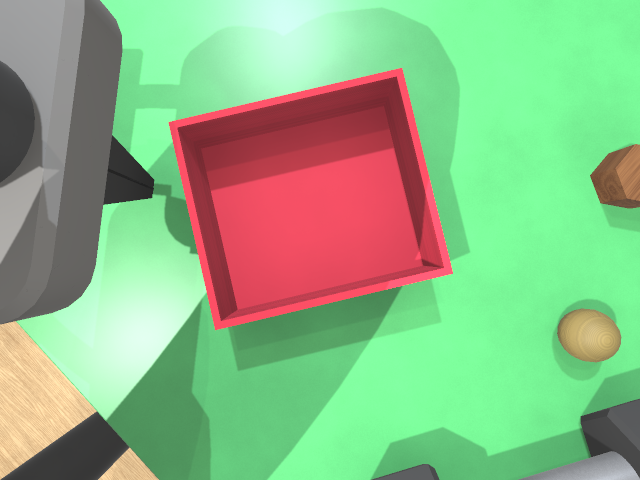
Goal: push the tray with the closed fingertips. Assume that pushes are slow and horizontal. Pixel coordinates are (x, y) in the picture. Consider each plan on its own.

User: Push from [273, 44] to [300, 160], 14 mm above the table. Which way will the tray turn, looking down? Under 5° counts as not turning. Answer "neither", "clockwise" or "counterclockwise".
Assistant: neither

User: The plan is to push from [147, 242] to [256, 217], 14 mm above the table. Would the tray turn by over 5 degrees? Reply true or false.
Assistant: false

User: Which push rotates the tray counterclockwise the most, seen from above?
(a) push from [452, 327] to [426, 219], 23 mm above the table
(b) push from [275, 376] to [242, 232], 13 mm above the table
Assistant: (a)

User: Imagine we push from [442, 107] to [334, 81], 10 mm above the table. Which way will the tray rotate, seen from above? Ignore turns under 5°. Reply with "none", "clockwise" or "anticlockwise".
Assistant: anticlockwise

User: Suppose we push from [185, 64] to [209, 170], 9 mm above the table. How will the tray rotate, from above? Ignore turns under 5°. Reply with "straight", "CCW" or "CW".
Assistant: CCW

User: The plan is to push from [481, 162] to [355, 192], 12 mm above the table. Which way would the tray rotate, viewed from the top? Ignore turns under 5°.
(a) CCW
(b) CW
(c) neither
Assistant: c
